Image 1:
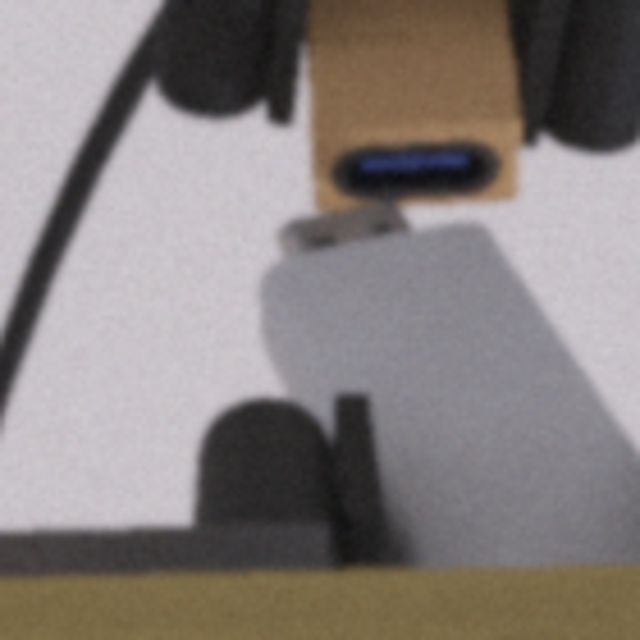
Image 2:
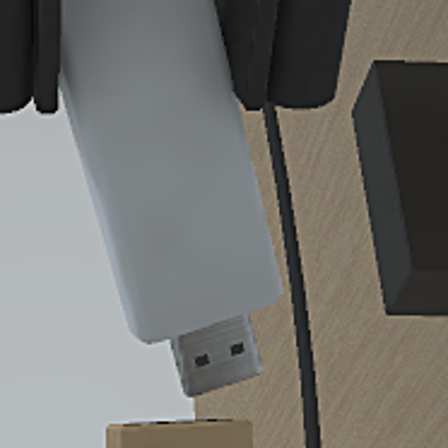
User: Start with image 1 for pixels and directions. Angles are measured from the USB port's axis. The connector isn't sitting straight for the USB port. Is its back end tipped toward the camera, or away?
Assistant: Toward
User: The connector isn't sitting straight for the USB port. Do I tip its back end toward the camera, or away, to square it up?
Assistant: Away
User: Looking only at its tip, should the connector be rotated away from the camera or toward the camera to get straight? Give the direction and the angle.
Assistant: Toward the camera, 12.6°
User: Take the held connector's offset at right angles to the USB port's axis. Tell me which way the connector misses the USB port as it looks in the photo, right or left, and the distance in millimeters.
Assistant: Left, 5.1 millimeters
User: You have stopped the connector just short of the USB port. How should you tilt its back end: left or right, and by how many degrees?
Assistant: Left, 16.9°
